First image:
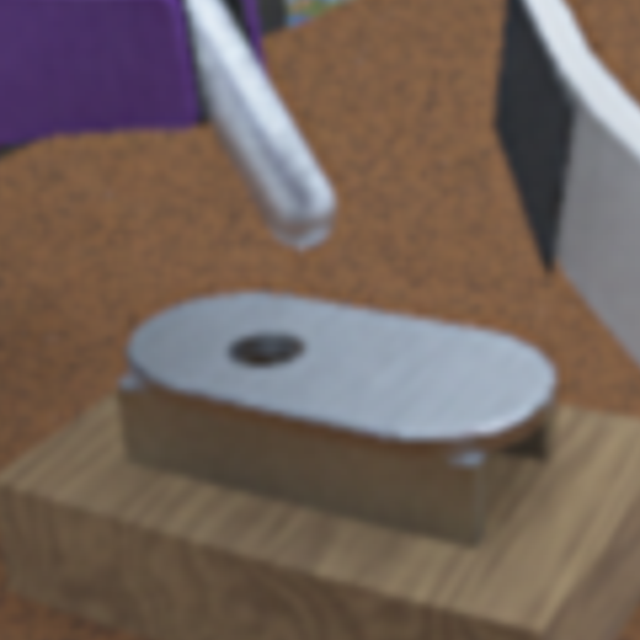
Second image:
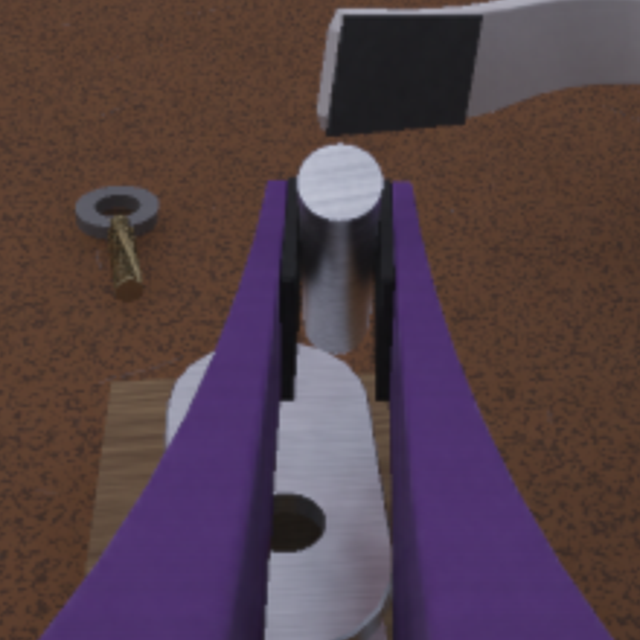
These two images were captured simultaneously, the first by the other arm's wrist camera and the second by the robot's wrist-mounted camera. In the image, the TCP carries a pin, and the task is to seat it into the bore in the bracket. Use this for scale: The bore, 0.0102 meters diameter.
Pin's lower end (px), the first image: (318, 241)
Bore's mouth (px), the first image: (266, 349)
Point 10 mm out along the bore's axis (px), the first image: (260, 278)
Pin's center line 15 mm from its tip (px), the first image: (254, 131)
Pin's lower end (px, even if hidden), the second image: (336, 331)
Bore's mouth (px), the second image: (286, 522)
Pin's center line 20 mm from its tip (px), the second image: (337, 272)
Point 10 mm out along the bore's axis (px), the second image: (288, 459)
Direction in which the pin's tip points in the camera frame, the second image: [-0.06, 0.54, 0.84]
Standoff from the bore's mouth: 19.6 mm
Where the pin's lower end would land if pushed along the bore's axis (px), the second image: (329, 450)
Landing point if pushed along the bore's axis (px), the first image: (328, 389)
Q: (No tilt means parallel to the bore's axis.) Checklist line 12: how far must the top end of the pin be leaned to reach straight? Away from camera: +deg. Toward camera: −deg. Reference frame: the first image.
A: -24°
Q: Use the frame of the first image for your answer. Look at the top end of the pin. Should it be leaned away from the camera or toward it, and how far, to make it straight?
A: Toward the camera, 24 degrees
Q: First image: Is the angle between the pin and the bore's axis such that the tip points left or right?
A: Right
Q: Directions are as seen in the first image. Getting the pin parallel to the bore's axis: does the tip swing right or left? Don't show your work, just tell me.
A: Left
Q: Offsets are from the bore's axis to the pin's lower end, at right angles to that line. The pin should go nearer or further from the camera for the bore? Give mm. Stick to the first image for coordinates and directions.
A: Further, 12.3 mm.
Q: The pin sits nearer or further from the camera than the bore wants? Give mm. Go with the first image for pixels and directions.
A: Nearer, 12.3 mm.
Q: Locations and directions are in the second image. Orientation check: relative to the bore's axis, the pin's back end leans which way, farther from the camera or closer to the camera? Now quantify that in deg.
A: 35° closer
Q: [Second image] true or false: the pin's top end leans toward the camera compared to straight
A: true
